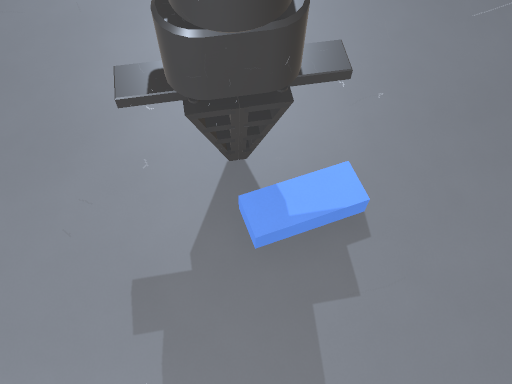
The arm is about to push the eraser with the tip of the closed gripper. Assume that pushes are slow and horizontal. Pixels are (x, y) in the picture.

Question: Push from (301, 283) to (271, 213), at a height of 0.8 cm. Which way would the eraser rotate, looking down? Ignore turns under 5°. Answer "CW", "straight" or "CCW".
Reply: CW
